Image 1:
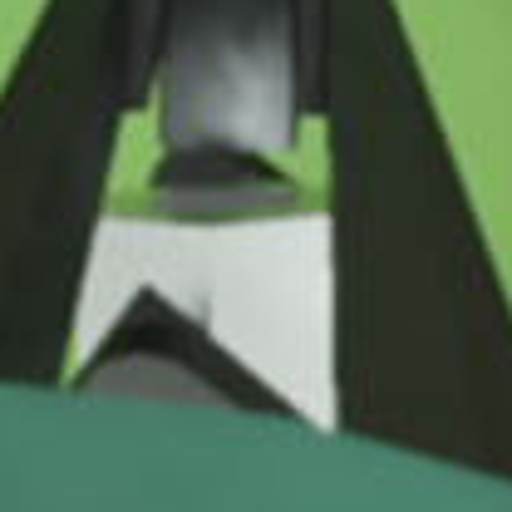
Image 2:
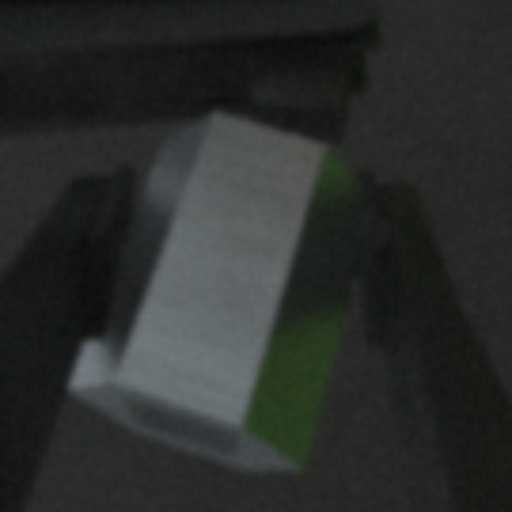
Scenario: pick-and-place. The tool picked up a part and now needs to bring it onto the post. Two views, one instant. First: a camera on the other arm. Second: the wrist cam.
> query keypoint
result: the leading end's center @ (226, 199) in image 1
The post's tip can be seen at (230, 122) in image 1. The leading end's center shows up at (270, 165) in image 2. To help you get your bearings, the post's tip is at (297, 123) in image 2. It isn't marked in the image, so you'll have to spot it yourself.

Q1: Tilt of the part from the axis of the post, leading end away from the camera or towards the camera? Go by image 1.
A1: away

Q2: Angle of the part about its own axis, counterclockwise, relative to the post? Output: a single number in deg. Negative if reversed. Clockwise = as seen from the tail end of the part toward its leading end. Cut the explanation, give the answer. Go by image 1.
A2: 3

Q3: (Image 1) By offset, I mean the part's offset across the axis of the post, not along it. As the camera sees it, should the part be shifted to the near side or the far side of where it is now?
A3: the far side
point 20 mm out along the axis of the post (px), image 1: (225, 349)
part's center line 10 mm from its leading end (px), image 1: (227, 327)
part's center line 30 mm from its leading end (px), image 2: (186, 418)
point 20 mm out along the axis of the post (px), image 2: (291, 287)
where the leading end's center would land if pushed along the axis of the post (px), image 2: (272, 122)
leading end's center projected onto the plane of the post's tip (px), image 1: (228, 136)

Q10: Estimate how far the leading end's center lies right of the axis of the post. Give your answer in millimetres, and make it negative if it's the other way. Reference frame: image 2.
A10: -3.2

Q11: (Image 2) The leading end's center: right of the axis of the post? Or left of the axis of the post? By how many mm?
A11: left, 3.2 mm

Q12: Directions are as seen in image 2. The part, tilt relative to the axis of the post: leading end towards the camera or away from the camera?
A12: away

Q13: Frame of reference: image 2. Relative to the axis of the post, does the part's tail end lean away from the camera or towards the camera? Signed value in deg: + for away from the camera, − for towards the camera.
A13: -3
